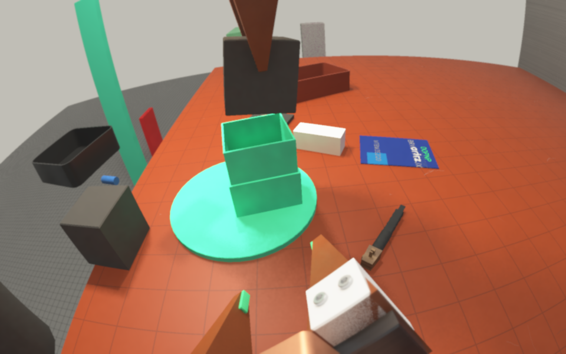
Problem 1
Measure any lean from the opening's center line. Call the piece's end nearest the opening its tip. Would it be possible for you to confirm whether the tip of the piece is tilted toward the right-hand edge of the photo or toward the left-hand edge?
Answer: It is tilted toward the left-hand edge.

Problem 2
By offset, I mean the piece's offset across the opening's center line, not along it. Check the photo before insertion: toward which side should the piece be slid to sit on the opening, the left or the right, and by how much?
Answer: The left, 4.8 mm

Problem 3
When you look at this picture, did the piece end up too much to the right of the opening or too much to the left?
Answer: right

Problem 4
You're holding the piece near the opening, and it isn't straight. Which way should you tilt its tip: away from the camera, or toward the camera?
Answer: away

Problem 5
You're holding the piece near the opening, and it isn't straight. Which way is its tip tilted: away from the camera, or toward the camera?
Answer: toward
